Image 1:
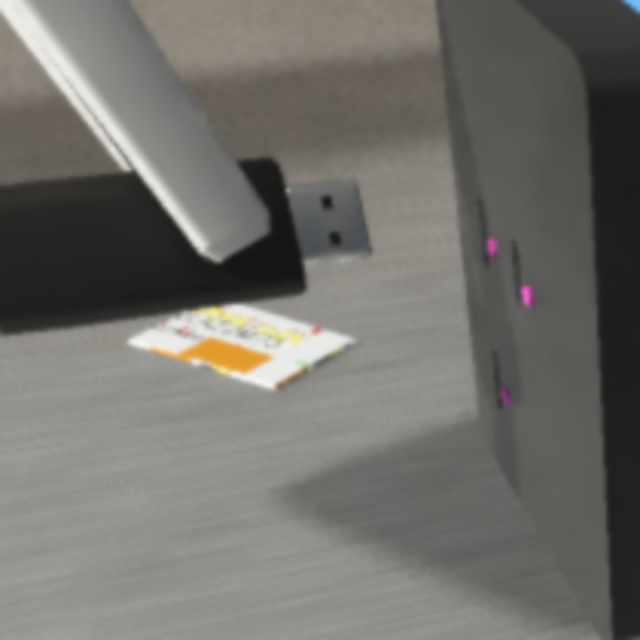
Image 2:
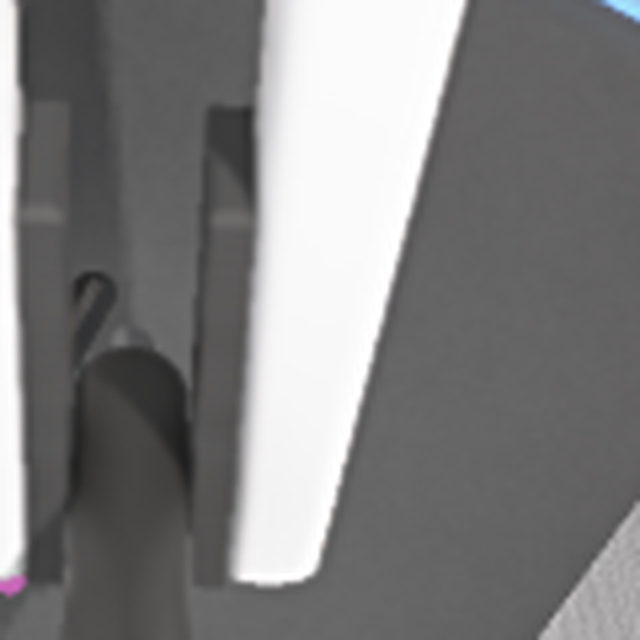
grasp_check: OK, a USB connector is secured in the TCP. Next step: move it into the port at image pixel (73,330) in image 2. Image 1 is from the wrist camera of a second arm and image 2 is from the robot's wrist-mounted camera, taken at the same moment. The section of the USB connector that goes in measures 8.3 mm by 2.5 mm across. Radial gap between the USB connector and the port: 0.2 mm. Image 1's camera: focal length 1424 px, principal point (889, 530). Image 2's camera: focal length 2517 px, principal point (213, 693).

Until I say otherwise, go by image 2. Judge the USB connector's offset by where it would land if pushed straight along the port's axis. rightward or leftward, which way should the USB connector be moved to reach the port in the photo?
leftward
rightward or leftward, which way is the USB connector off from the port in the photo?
rightward
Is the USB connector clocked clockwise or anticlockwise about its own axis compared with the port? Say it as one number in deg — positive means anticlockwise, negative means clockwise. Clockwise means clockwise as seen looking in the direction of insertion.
26
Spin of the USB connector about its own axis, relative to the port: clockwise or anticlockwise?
Anticlockwise
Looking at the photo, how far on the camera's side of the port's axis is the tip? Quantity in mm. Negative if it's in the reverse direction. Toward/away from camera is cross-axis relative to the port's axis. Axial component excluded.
3.2
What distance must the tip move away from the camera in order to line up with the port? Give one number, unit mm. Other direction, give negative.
3.2
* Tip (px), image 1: (363, 217)
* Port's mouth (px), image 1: (483, 233)
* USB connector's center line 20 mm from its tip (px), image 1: (151, 243)
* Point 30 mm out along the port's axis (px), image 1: (187, 273)
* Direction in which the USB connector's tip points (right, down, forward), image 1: [0.87, -0.22, 0.44]
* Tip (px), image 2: (130, 390)
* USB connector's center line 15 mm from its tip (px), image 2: (128, 535)
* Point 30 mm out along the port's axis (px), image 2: (58, 610)
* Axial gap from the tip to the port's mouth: 12.7 mm
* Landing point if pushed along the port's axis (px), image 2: (131, 285)
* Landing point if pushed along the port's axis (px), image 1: (484, 202)
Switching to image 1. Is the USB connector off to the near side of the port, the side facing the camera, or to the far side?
near
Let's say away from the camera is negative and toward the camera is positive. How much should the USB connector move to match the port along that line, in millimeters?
-3.4 mm
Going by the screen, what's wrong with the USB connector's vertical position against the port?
It's high
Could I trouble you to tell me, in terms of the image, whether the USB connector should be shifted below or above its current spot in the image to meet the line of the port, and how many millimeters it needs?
Below, 3.3 mm
